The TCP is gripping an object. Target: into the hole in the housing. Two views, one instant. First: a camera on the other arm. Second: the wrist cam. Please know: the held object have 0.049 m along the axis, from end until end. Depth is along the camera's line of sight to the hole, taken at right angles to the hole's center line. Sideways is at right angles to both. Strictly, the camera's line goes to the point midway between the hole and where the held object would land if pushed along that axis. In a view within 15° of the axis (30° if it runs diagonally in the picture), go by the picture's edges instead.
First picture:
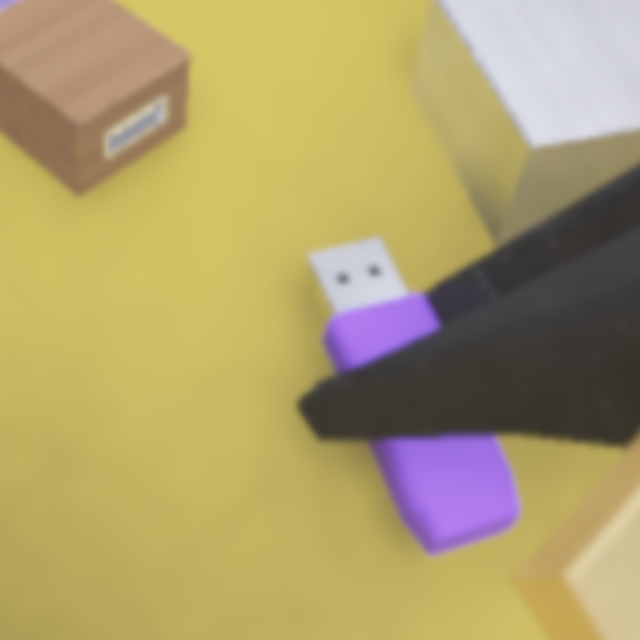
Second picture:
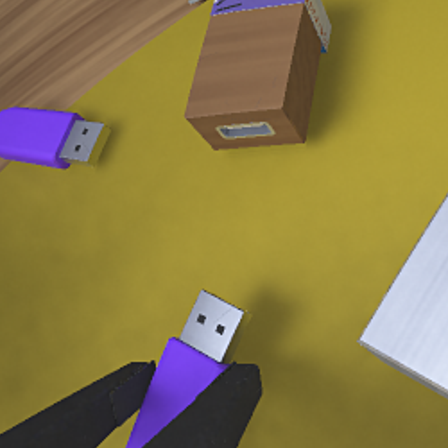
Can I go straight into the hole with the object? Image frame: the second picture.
No. Tilt the object's back end 20° to the right and 16° nearer to the camera, pivoting on its tip. Move the object 1.6 mm to the left and 3.6 mm further from the camera. Then push it straight in.
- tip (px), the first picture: (341, 253)
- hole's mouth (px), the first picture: (136, 126)
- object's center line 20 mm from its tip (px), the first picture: (393, 362)
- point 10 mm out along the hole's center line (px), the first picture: (177, 158)
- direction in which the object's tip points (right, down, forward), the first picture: [-0.29, -0.80, 0.53]
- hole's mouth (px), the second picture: (245, 130)
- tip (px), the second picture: (226, 301)
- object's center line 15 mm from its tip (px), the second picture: (198, 365)
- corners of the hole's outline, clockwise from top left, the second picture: (218, 128), (265, 123), (272, 133), (226, 137)
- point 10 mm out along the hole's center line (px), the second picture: (238, 168)
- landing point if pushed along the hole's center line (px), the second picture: (253, 124)
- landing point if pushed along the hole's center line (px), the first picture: (149, 107)
